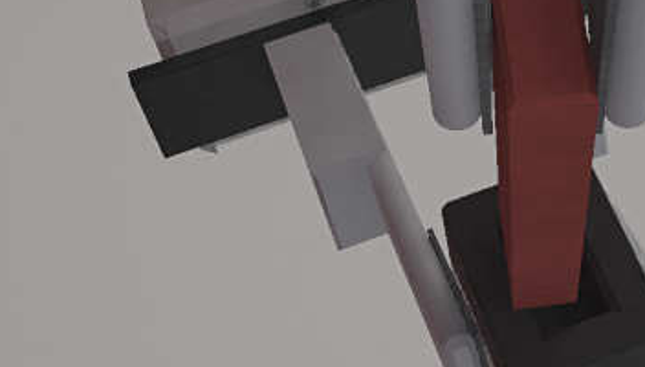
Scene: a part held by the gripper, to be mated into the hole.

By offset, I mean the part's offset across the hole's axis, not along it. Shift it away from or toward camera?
Toward
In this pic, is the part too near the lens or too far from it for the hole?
Too far
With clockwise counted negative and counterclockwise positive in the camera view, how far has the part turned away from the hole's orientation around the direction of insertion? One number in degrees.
-14°
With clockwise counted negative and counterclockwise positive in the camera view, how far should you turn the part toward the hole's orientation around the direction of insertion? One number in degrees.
+14°
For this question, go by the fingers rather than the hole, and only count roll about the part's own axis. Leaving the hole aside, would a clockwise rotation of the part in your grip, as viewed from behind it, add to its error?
No
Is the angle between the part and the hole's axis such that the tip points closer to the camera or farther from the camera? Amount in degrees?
Farther, 5°
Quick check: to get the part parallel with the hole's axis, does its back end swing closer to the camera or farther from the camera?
Farther
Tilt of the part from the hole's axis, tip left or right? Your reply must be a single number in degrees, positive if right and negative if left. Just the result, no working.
-1
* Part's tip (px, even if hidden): [536, 252]
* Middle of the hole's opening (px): [552, 266]
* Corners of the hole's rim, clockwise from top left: [495, 226], [561, 201], [611, 307], [542, 333]
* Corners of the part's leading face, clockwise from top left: [504, 206], [554, 200], [569, 299], [518, 305]
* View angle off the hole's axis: 25°
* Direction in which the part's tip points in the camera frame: [-0.01, 0.41, 0.91]
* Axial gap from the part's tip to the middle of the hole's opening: 2 mm
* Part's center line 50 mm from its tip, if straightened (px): [529, 80]
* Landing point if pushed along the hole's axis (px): [537, 258]
